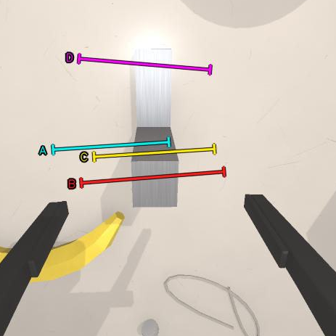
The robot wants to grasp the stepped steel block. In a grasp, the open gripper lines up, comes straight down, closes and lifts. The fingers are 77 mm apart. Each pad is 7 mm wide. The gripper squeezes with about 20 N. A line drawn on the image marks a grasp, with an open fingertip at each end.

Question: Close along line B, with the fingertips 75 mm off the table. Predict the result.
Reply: The fingers miss it, and close on air.
